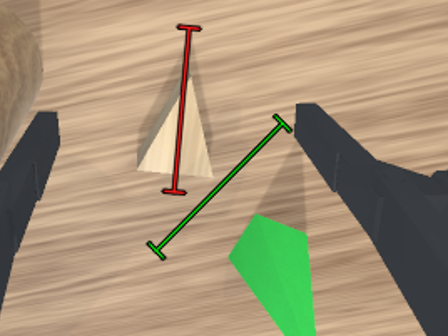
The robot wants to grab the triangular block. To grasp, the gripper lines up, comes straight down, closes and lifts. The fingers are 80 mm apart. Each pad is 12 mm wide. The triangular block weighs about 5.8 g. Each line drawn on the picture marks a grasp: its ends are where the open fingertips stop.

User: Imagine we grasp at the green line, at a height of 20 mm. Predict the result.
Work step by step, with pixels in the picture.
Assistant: Open fingertips: (156, 250) and (282, 123)
Way in: clear.
Between the pads: nothing. They close 8 mm short of it.
Answer: The fingers miss it, and close on air.
